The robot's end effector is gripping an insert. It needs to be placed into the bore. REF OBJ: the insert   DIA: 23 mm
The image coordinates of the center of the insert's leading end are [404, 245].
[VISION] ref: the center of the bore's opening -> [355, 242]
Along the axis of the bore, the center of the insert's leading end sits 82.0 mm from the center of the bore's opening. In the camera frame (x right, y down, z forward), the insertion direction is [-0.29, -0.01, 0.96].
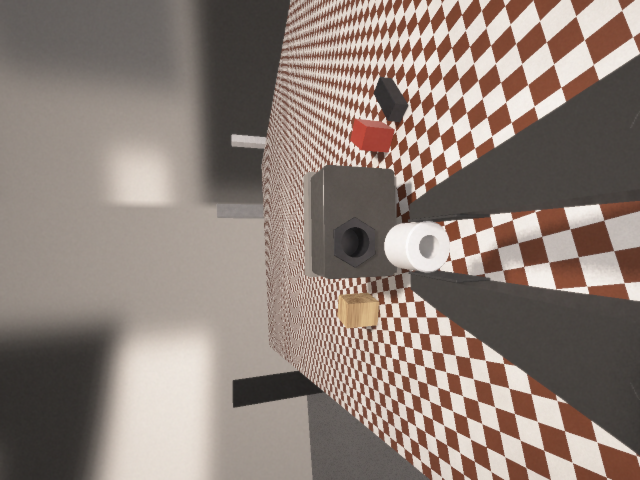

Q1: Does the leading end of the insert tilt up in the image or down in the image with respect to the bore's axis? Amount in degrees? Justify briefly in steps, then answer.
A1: Leading end at [404, 245]
10 mm back along its center line: [416, 246]
If it were straight, that would be at [416, 246]
The difference has a component of 0.1 px down in the image
At about 2.1 px/mm, that's 0.1 / 2.1 = 0.0 mm
Its rear end leans asin(0.0 / 10) = 0° that way
Final answer: 0 deg

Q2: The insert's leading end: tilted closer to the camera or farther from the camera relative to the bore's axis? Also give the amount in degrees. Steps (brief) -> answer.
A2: Leading end at [404, 245]
10 mm back along its center line: [416, 246]
If it were straight, that would be at [416, 246]
The difference has a component of 0.3 px closer to the camera
At about 1.81 px/mm, that's 0.3 / 1.81 = 0.2 mm
Its rear end leans asin(0.2 / 10) = 1° that way, so its leading end points farther from the camera
Final answer: 1 deg farther

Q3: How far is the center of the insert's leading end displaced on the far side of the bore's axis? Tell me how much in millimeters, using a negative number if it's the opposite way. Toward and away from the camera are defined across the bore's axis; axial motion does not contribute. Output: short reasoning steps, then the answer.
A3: Leading end at [404, 245], bore at [355, 242]
Gap along the axis ≈ 82.0 mm
Pushed straight in, it lands at [345, 244]
Its miss has a component of 10.3 px closer to the camera
Scale that way ≈ 1.18 px/mm
Offset = 10.3 / 1.18 = 8.7 mm
Final answer: -8.7

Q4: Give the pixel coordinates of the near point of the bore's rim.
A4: [341, 242]

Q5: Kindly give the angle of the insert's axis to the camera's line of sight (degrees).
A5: 32

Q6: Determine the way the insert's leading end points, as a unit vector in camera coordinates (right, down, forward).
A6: [-0.27, -0.01, 0.96]

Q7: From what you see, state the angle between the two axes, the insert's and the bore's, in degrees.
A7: 1
